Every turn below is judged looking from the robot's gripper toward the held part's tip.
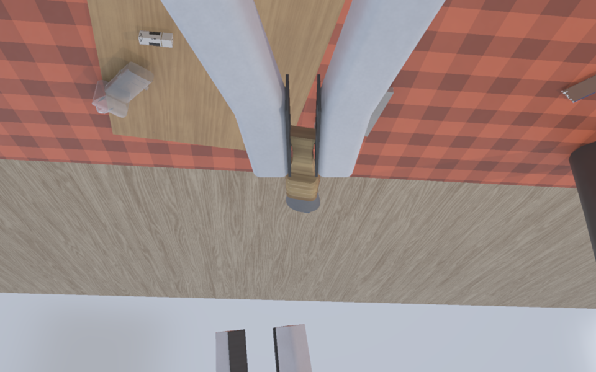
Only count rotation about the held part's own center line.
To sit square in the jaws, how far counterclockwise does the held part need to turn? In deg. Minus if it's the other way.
10
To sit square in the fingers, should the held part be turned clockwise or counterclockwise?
counterclockwise
